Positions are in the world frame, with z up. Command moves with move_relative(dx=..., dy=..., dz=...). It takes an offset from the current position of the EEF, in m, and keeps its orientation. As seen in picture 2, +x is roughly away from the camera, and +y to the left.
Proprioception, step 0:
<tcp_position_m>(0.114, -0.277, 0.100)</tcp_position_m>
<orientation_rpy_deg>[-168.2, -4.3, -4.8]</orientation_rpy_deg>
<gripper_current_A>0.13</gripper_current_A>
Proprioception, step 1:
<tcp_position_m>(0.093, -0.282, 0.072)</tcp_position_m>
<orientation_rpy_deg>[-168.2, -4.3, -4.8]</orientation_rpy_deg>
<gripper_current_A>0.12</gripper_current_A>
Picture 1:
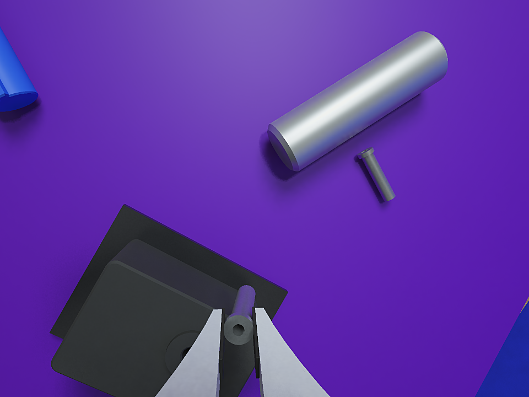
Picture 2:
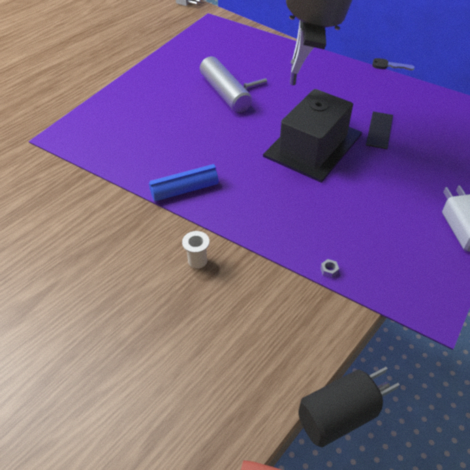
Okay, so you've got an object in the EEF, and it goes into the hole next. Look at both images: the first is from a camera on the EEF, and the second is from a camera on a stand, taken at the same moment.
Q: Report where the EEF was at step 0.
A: (0.114, -0.277, 0.100)

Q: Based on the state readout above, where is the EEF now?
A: (0.093, -0.282, 0.072)
